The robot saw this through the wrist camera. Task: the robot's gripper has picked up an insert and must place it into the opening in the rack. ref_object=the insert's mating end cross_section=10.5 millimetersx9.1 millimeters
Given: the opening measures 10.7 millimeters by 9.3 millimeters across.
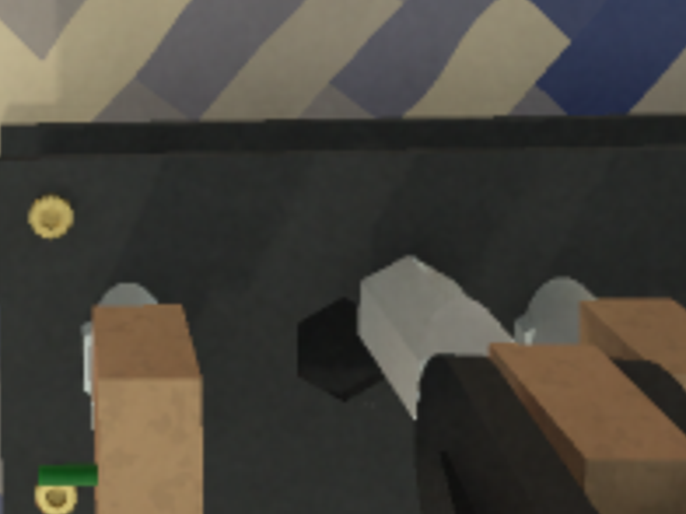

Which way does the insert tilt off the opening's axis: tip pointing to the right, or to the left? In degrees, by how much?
4 degrees left

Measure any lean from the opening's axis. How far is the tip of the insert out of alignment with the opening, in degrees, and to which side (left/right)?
4 degrees, left

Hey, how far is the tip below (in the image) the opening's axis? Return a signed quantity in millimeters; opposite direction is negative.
-5.6

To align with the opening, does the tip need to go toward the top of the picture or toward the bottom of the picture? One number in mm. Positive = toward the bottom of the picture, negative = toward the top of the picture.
5.6

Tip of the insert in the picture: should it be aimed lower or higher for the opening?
lower

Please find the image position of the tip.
(404, 305)

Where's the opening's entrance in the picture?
(344, 349)

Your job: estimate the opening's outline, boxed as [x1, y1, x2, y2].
[296, 299, 391, 399]

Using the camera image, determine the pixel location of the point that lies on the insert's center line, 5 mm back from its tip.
(421, 327)

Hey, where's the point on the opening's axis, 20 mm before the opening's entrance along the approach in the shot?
(393, 439)

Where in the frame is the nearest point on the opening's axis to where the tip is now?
(350, 361)

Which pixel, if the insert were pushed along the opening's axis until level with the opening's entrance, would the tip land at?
(396, 294)
